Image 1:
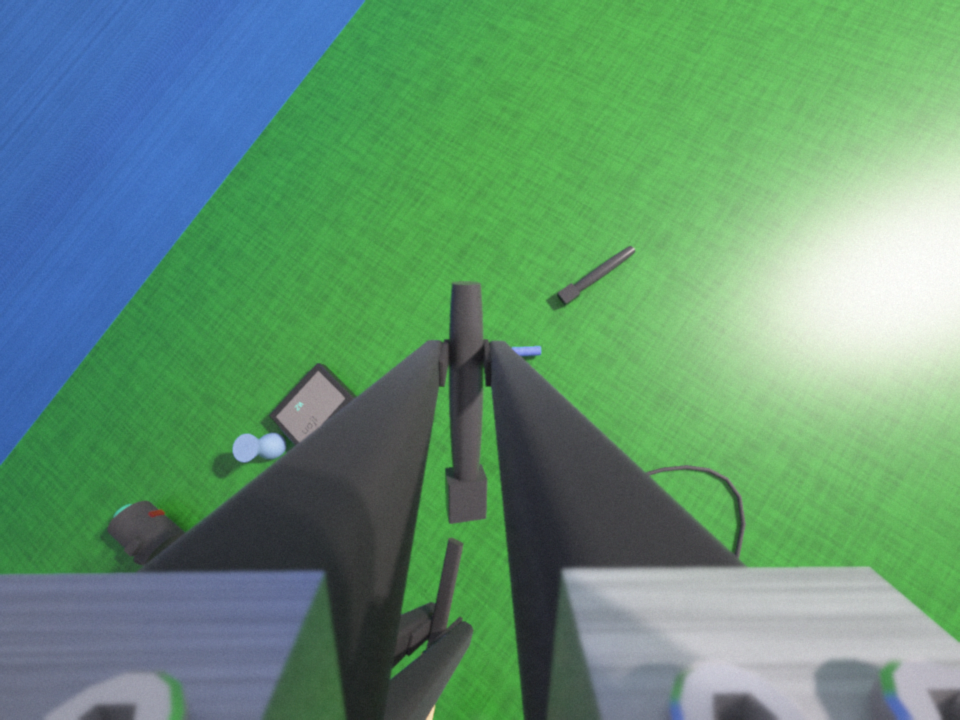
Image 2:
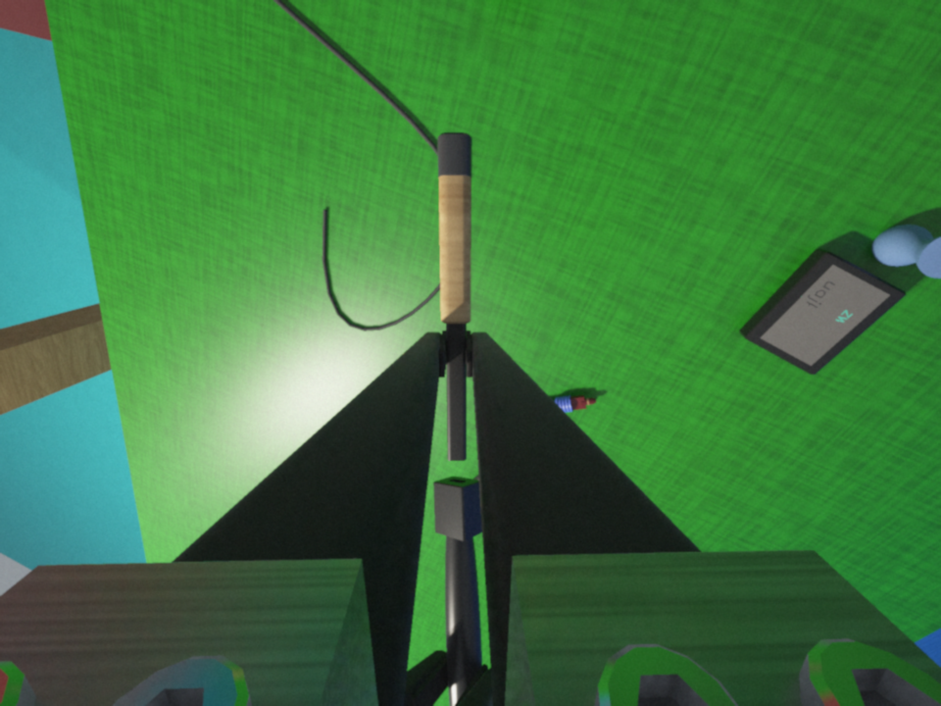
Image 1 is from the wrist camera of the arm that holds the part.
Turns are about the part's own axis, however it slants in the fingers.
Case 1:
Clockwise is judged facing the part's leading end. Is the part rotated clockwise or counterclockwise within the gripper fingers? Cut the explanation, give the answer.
clockwise
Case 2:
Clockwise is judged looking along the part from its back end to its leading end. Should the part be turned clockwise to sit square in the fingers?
yes
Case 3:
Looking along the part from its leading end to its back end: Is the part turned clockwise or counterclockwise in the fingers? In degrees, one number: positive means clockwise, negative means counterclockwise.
11.0
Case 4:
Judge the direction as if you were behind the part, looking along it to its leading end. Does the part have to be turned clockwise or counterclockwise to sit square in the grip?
clockwise
